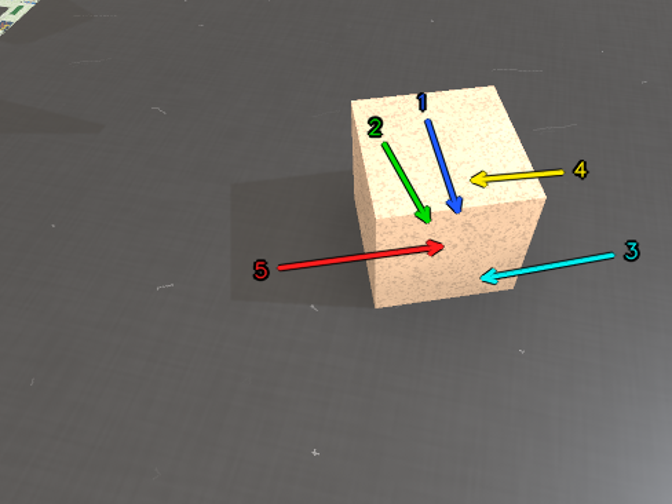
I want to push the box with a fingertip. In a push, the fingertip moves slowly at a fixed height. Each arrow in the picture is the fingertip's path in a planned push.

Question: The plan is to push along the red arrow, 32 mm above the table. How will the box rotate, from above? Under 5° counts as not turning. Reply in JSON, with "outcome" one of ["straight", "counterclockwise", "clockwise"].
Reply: {"outcome": "counterclockwise"}
